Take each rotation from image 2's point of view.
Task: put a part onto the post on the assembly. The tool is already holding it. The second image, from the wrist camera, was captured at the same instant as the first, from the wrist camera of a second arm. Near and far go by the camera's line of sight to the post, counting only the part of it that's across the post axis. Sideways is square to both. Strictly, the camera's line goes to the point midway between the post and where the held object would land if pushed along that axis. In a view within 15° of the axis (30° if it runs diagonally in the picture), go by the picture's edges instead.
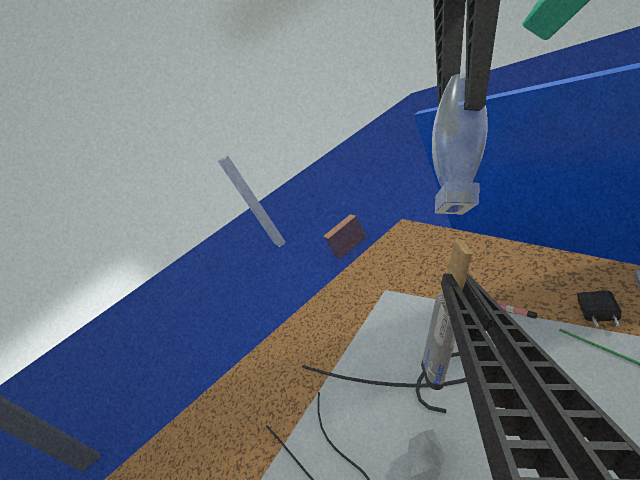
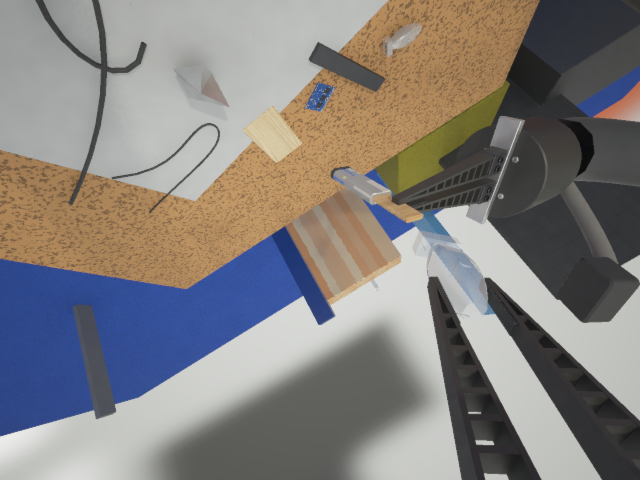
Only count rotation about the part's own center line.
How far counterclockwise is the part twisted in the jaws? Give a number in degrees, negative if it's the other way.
-12
